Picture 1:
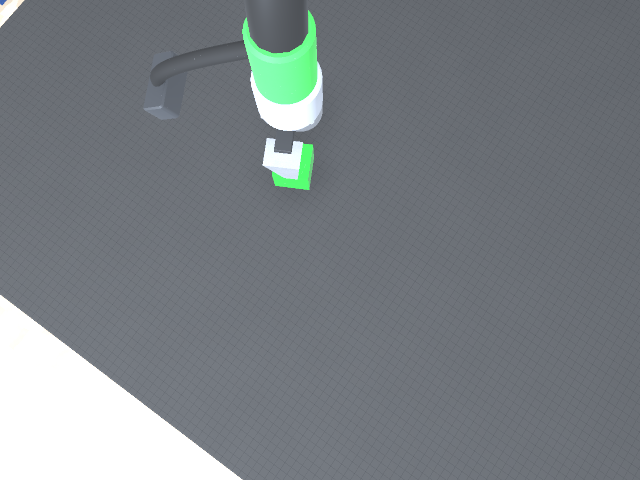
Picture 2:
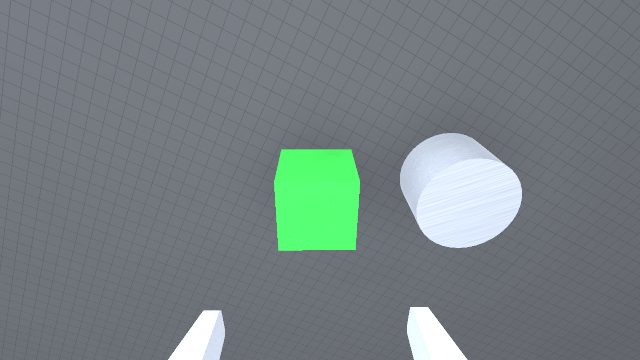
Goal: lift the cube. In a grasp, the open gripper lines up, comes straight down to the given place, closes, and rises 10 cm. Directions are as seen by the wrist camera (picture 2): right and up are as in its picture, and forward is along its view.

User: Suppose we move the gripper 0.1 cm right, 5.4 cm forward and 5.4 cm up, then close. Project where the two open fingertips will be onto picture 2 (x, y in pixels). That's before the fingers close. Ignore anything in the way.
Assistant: (255, 177) and (384, 175)

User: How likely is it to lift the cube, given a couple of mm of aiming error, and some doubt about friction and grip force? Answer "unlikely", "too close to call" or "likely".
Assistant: likely

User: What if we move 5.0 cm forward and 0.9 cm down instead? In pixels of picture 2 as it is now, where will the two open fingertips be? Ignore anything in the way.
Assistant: (250, 296) and (383, 294)

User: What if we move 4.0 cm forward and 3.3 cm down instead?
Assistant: (246, 352) and (387, 349)

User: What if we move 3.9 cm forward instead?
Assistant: (245, 287) and (387, 285)
